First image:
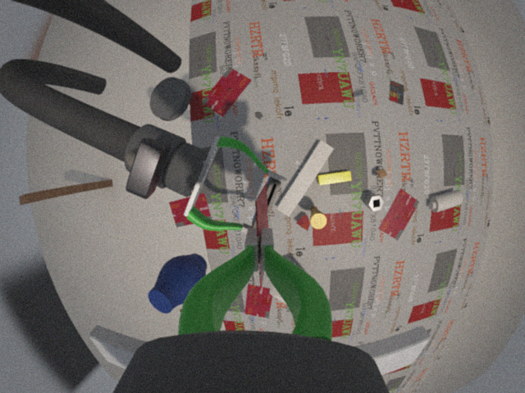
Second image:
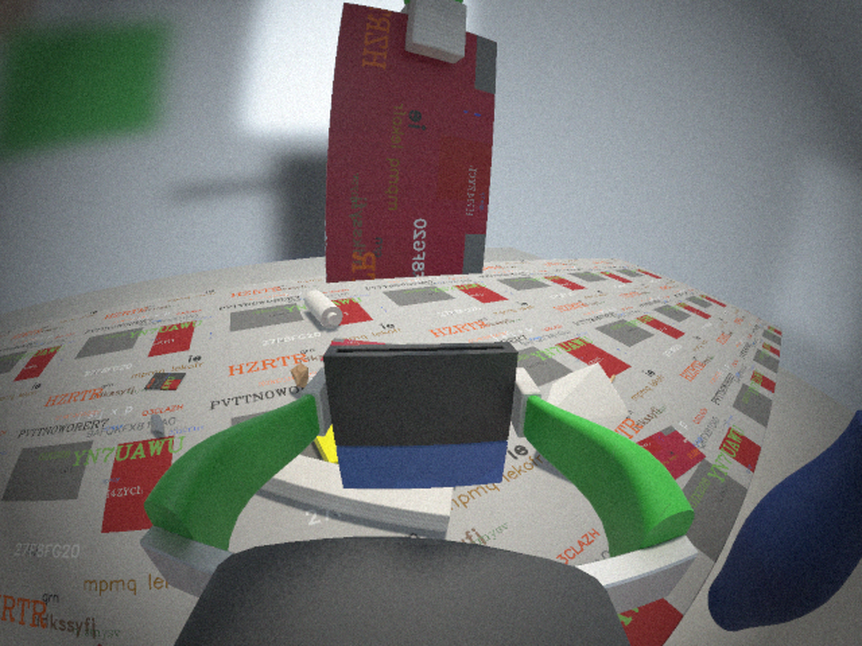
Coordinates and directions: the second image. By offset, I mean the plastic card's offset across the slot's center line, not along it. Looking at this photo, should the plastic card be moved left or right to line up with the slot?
It should be moved right.
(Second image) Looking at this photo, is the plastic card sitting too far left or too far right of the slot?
It's sitting too far left.
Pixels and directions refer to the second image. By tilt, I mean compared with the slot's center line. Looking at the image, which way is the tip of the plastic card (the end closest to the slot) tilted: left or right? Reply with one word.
left
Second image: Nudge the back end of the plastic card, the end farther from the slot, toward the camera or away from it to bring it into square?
Away from it
